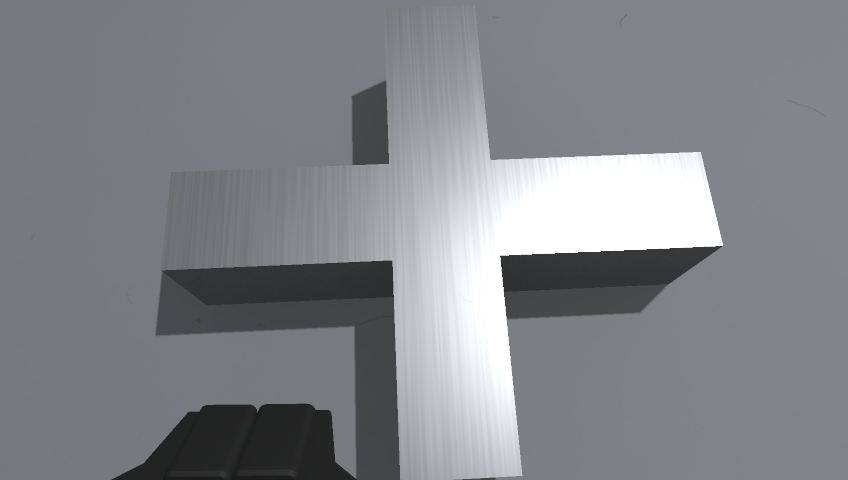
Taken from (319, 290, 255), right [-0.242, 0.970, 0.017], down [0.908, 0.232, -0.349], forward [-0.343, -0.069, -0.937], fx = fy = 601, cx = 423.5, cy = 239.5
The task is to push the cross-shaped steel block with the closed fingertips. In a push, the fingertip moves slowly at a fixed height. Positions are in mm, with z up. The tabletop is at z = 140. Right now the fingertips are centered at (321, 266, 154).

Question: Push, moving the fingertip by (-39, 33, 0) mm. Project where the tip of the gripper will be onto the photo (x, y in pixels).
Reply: (511, 259)

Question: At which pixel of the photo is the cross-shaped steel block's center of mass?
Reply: (440, 232)

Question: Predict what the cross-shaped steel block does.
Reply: It slides, and turns counterclockwise by about 40° (seen from above).
